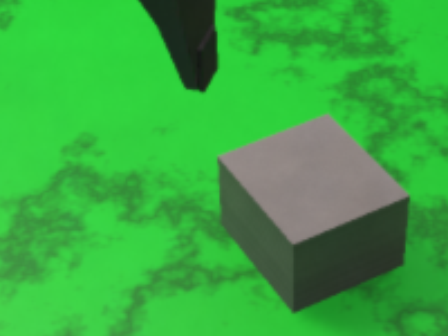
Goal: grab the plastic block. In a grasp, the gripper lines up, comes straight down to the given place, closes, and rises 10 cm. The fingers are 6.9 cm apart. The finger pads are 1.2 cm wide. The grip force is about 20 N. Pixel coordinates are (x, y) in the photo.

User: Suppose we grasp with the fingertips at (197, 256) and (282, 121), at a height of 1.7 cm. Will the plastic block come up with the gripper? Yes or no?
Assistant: No
